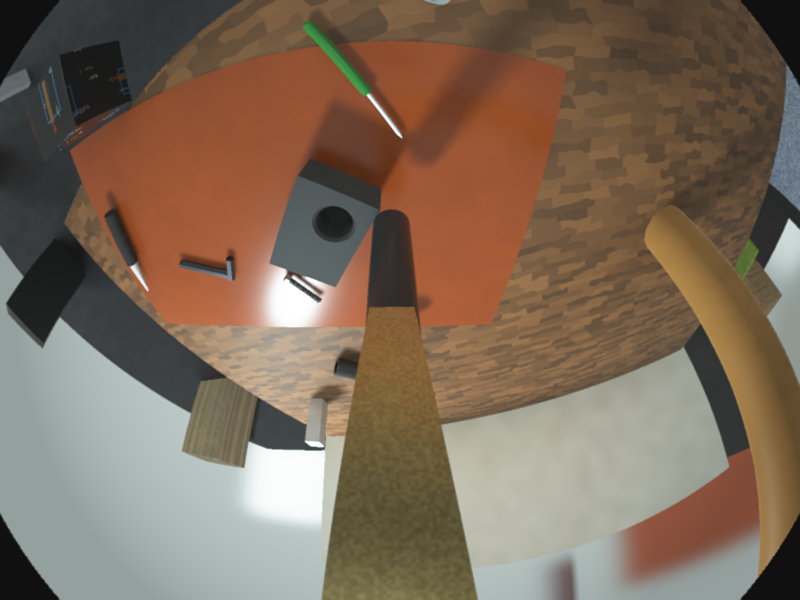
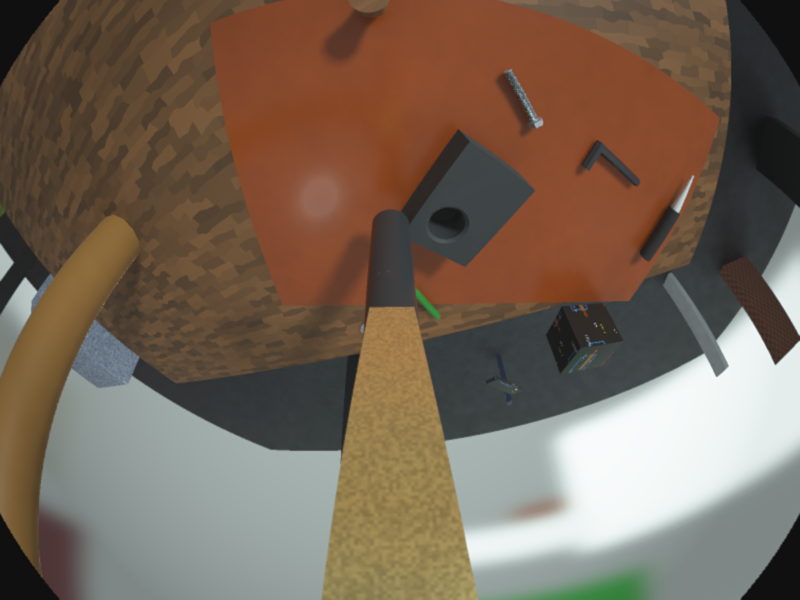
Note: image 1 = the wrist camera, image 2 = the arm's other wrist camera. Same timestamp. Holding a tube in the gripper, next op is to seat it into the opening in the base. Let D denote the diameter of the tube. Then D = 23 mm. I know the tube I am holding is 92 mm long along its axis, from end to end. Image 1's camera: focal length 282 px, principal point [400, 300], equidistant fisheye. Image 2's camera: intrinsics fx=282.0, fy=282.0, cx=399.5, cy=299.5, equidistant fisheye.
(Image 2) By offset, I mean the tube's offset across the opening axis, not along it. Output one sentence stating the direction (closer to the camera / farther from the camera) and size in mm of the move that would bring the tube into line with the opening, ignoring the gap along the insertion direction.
Move it 7.7 mm farther from the camera.
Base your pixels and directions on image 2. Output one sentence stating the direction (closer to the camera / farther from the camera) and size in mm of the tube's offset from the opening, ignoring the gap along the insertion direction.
The tube is 7.7 mm closer to the camera.
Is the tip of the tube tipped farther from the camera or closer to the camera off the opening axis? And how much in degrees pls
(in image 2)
0°
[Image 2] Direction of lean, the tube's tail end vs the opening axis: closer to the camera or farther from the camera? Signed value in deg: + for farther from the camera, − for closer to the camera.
0
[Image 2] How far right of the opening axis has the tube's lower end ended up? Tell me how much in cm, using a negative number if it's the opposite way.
-3.53
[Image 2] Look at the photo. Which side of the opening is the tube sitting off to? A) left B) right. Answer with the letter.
A
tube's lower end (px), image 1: [391, 225]
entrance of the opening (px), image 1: [333, 224]
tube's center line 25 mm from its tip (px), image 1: [391, 249]
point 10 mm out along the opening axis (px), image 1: [331, 233]
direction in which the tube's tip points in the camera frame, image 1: [-0.03, -0.74, 0.68]
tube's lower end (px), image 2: [390, 225]
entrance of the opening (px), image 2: [447, 225]
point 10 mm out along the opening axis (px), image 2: [450, 234]
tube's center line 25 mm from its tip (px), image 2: [390, 249]
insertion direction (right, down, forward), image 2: [-0.03, -0.74, 0.68]
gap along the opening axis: 0.16 cm
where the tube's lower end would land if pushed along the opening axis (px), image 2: [390, 223]
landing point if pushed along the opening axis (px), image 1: [391, 223]
